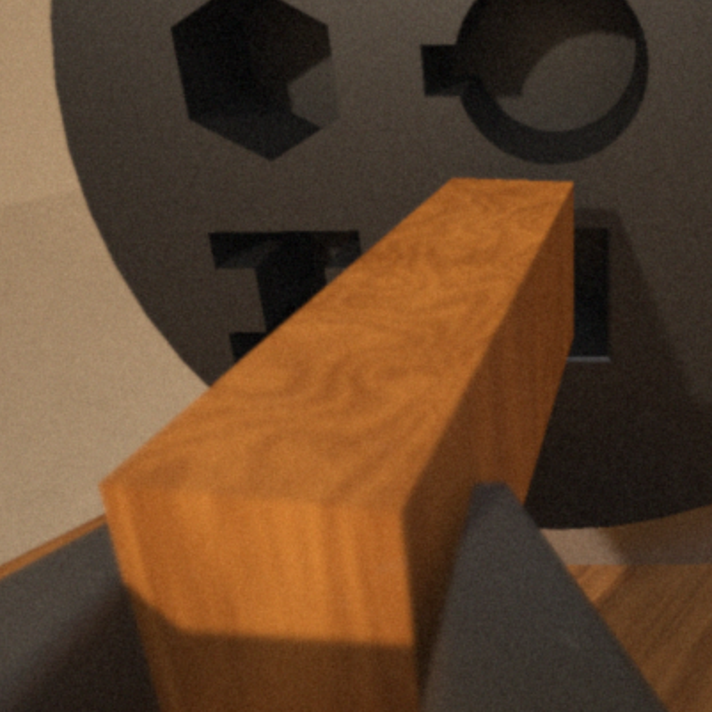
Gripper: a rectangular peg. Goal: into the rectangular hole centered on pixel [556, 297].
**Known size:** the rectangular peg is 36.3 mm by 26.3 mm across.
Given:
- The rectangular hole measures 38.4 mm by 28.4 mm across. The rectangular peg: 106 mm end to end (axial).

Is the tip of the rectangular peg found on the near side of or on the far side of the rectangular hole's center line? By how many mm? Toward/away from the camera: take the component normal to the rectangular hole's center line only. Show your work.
Leading end at [514, 259], rectangular hole at [556, 297]
Gap along the axis ≈ 35.0 mm
Pushed straight in, it lands at [524, 212]
Its miss has a component of 80.5 px to the near side
Scale that way ≈ 3.44 px/mm
Offset = 80.5 / 3.44 = 23.4 mm
Answer: Near side, 23.4 mm

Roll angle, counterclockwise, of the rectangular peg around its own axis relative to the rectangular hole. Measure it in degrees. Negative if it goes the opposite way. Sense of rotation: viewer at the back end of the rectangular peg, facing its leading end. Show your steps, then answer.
Across its leading end, its midline runs from [457, 257] to [573, 262]
Matched to the rectangular hole, that would run from [457, 258] to [573, 261]
So it's rolled about 1° clockwise
Answer: -1

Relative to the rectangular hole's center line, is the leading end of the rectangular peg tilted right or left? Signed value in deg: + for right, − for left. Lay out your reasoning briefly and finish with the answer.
Leading end at [514, 259]
50 mm back along its center line: [451, 367]
If it were straight, that would be at [491, 372]
The difference has a component of 40.5 px left
At about 6.28 px/mm, that's 40.5 / 6.28 = 6.4 mm
Its back end leans asin(6.4 / 50) = 7° that way, so its leading end points right
Answer: +7
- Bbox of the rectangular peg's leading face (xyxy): [452, 178, 573, 337]
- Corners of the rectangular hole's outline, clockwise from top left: [502, 232], [608, 231], [607, 358], [508, 359]
